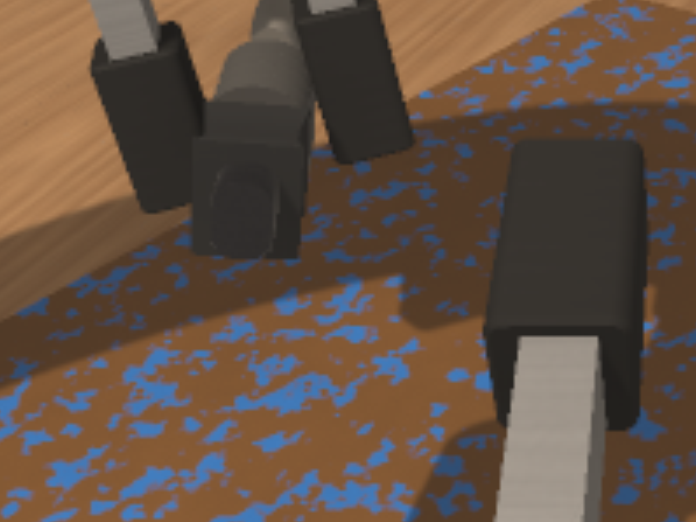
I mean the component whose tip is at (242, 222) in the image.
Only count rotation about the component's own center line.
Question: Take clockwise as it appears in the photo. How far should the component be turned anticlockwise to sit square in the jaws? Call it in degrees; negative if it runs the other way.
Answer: 17
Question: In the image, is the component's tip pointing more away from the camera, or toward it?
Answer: Toward
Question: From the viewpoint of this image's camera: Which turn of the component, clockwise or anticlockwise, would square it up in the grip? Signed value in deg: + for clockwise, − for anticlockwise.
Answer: -17
